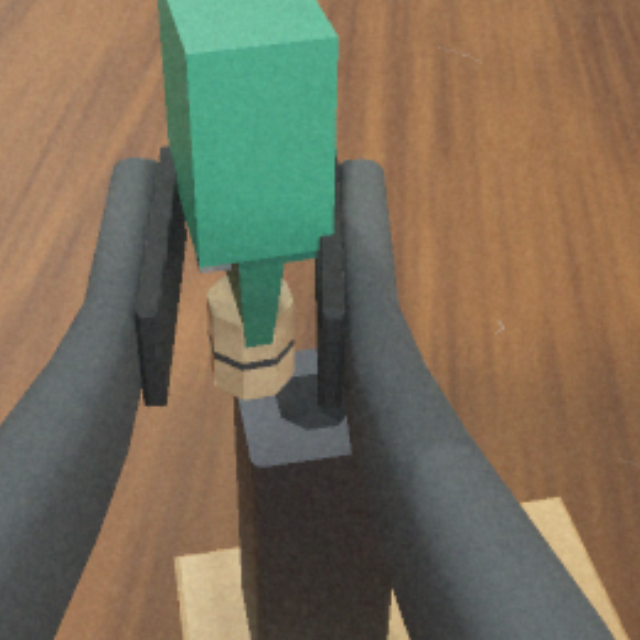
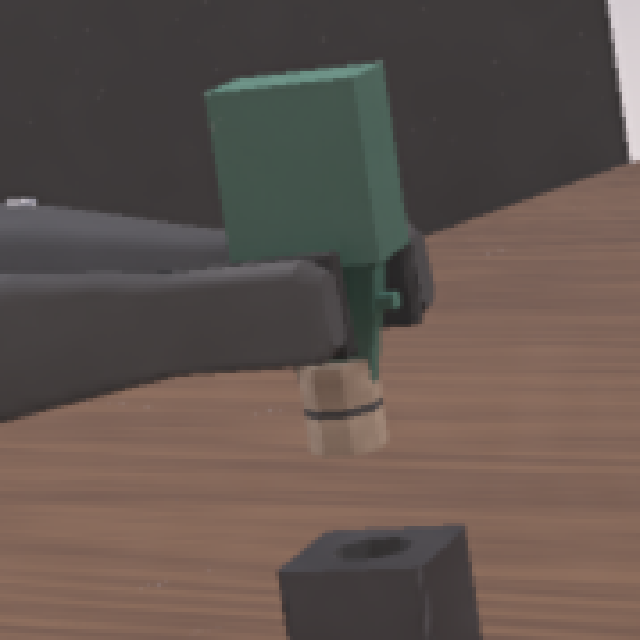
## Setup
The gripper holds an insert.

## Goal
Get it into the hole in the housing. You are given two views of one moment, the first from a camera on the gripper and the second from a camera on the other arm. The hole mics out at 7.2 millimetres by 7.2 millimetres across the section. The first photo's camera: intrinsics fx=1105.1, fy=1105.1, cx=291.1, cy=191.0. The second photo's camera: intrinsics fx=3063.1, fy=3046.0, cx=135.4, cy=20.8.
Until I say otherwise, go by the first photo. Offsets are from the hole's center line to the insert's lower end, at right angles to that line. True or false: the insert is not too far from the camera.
True

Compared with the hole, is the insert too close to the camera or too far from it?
Too close

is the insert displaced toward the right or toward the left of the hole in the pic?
toward the left

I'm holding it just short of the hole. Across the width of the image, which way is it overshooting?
To the left.
